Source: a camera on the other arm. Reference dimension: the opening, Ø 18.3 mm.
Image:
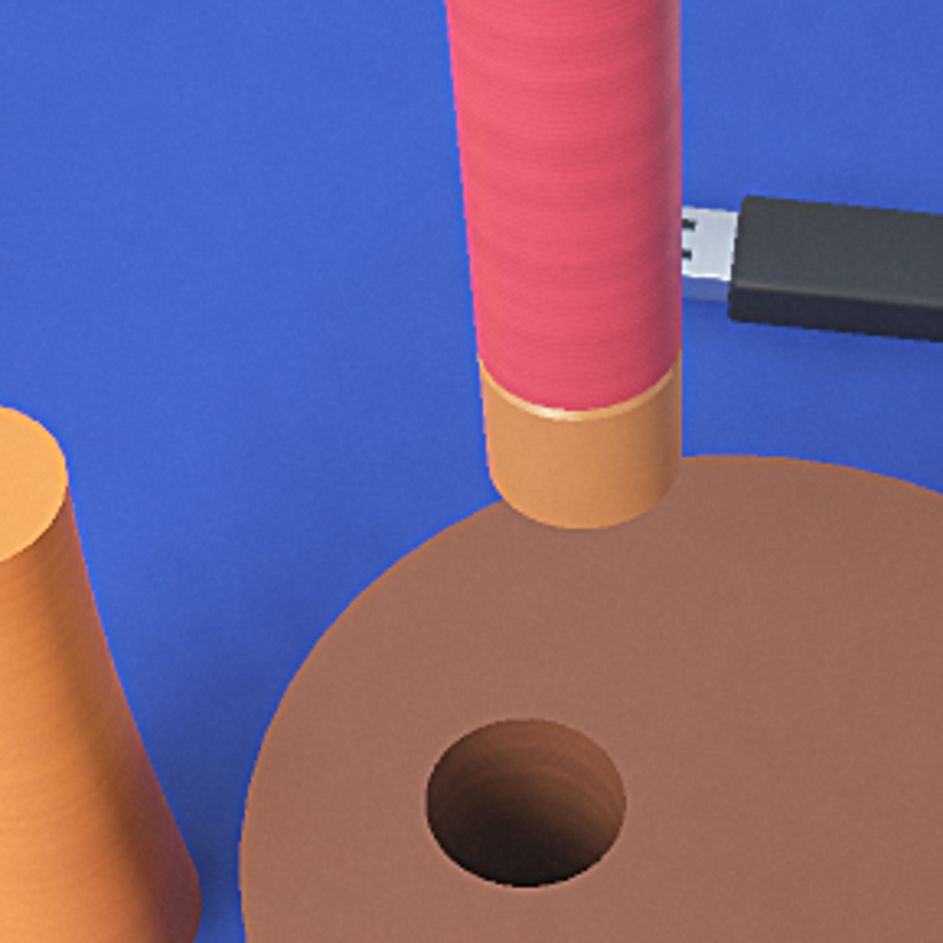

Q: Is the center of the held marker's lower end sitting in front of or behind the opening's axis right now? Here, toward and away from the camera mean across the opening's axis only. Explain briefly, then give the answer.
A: Bottom at (585,463), opening at (525,801)
Gap along the axis ≈ 43.6 mm
Pushed straight in, it lands at (572,773)
Its miss has a component of 29.1 px away from the viewer
Scale that way ≈ 9.17 px/mm
Offset = 29.1 / 9.17 = 3.2 mm
So: behind

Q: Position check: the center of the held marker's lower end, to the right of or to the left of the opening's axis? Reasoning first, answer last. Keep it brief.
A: Bottom at (585,463), opening at (525,801)
Gap along the axis ≈ 43.6 mm
Pushed straight in, it lands at (572,773)
Its miss has a component of 46.2 px to the right
Scale that way ≈ 10.96 px/mm
Offset = 46.2 / 10.96 = 4.2 mm
So: right

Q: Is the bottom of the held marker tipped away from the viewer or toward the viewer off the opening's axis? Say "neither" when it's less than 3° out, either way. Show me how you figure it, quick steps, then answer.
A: If it were straight, the held marker would be seen about 40° from end-on
It's seen about 42° from end-on
Its top leans 42 - 40 = 2° away from the viewer, so its bottom points toward the viewer
So: neither

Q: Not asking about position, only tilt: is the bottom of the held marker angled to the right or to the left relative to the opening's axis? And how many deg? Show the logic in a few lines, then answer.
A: Bottom at (585,463)
30 mm back along its center line: (571,170)
If it were straight, that would be at (596,178)
The difference has a component of 25.5 px to the left
At about 14.61 px/mm, that's 25.5 / 14.61 = 1.7 mm
Its top leans asin(1.7 / 30) = 3° that way, so its bottom points to the right
So: right, 3°
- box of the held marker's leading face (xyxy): [502, 403, 668, 527]
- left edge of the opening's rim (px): (425,798)
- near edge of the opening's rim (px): (522,887)
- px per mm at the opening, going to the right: 11.0
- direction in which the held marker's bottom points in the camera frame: [0.07, 0.61, 0.79]
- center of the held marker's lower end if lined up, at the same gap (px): (529,493)
